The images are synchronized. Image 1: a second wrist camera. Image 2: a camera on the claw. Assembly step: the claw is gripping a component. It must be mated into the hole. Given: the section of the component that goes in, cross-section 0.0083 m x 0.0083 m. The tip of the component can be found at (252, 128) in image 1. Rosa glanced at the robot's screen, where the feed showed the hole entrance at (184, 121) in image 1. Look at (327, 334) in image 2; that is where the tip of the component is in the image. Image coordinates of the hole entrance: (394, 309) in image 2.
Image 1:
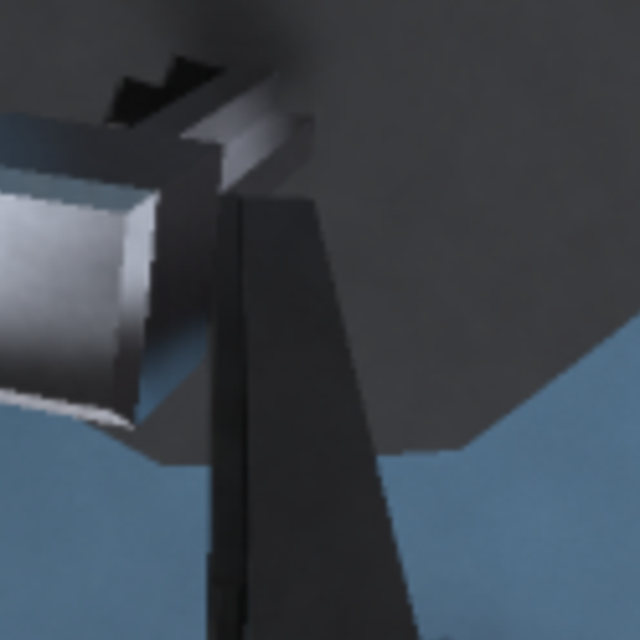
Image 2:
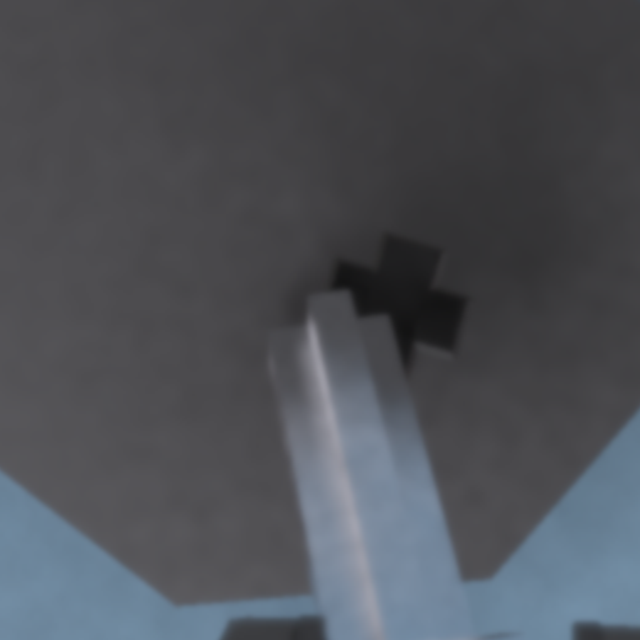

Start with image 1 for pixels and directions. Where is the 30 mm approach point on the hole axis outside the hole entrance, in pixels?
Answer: (164, 443)

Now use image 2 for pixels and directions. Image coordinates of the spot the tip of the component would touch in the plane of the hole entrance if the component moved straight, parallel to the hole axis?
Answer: (330, 324)

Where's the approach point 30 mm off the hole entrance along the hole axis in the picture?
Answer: (354, 485)

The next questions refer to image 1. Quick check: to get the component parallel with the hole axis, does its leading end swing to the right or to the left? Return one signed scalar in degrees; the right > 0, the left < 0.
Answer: -15

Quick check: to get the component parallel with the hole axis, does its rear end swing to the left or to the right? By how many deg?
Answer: 15° right

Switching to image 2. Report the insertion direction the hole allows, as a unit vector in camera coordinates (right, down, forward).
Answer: [0.01, -0.13, 0.99]

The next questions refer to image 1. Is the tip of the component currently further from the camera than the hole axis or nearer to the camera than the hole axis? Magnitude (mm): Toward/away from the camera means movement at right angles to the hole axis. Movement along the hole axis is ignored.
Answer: 1.2 mm nearer

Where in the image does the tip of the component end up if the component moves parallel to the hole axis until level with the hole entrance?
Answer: (252, 109)

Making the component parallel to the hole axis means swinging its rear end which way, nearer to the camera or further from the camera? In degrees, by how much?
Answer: 26° further

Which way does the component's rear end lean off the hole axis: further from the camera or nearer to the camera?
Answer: Nearer

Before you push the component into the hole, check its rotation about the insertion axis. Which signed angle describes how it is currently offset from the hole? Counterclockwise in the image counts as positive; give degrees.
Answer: +17°

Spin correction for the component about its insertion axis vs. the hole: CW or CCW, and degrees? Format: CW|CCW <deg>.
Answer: CW 17

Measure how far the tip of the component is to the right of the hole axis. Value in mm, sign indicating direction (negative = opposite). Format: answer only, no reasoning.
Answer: 4.5

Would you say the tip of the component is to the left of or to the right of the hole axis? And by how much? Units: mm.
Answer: 4.5 mm right

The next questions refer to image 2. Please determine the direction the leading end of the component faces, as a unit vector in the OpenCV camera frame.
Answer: [-0.24, -0.54, 0.81]

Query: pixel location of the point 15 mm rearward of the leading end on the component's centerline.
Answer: (366, 503)

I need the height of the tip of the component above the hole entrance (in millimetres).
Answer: 2.1

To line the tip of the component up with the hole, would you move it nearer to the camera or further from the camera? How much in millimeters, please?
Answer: 2.3 mm nearer
